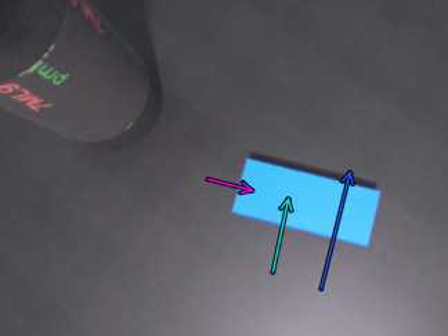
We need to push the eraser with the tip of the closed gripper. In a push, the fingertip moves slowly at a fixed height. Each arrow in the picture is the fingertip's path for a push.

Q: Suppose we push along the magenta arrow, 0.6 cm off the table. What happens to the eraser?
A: It slides along with almost no turn.
